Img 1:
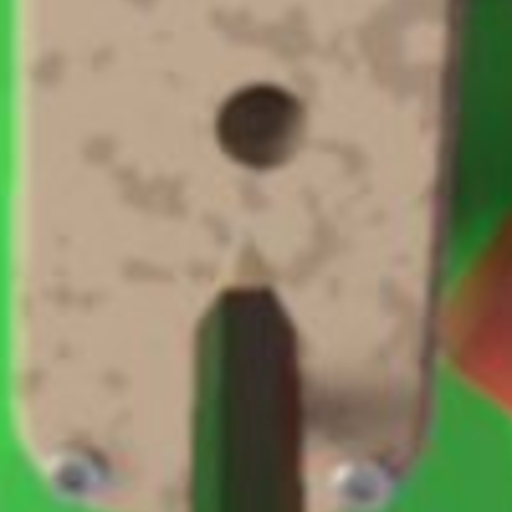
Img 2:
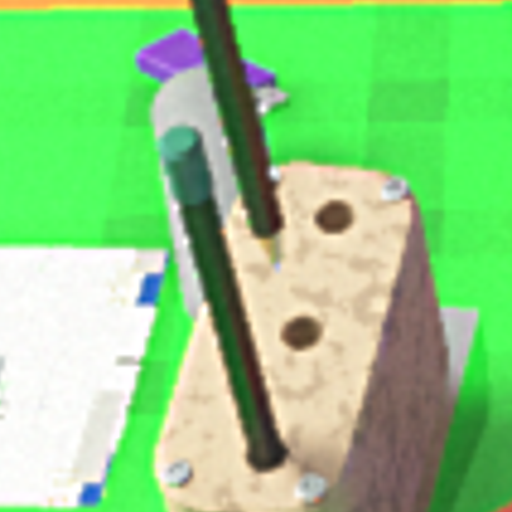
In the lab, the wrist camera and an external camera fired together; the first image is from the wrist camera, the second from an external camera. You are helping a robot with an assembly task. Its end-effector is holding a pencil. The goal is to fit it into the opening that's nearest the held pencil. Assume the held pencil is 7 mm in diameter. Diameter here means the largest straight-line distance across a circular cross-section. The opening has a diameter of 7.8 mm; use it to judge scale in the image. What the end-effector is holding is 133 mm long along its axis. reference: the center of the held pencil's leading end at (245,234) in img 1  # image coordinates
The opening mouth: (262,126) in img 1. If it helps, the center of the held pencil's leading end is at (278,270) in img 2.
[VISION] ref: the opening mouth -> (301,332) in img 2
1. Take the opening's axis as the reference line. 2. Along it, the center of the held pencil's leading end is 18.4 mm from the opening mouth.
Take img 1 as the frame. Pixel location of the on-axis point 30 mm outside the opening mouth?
(267,315)
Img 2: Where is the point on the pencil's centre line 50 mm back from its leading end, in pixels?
(231,89)
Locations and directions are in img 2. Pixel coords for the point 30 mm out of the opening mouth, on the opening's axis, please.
(276,231)
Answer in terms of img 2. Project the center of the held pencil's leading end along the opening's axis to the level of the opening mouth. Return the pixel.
(294,331)
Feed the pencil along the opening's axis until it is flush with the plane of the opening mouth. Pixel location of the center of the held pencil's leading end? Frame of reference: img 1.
(244,125)
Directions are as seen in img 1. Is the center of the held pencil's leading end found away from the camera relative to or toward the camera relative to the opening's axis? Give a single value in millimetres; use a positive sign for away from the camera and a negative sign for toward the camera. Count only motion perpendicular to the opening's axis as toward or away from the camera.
0
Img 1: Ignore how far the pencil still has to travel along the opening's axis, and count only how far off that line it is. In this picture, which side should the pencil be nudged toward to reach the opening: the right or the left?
It should be nudged toward the right.
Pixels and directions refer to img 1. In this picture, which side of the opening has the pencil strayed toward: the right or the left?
It has strayed toward the left.
